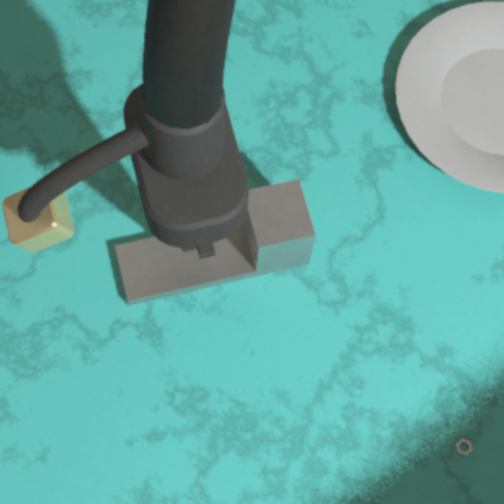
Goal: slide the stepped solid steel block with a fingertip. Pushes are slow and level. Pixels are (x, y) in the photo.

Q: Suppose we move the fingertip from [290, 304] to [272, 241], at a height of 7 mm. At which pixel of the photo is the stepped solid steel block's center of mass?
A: [248, 238]

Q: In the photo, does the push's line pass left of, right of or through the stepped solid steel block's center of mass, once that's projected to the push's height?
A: Right of it

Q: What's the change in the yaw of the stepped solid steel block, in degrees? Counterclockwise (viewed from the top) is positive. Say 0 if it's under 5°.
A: 21
